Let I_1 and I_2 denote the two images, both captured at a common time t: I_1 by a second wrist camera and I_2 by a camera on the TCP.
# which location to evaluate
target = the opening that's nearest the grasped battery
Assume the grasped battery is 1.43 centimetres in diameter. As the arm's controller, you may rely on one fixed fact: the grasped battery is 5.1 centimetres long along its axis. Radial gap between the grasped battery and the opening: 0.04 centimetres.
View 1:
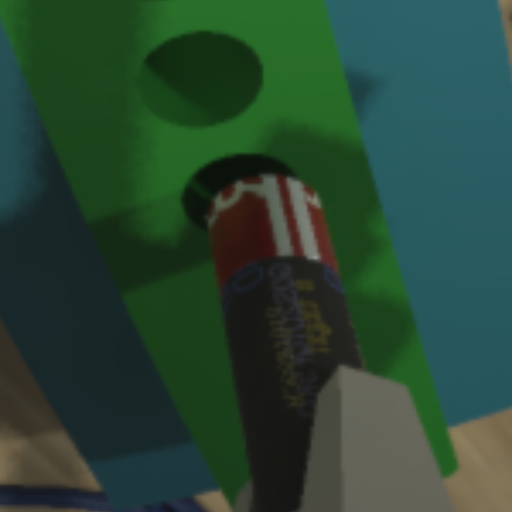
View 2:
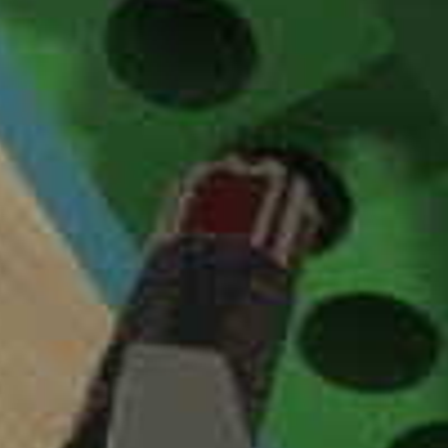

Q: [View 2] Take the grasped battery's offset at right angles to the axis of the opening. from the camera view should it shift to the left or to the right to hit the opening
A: to the right
